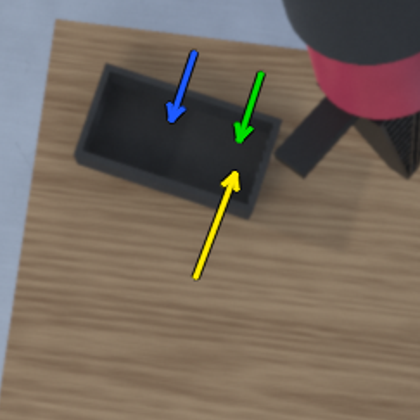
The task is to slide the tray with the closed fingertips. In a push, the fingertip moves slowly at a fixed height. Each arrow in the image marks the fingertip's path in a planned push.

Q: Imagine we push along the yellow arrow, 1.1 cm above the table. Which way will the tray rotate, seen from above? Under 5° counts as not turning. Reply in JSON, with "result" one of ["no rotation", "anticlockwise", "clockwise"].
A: {"result": "anticlockwise"}
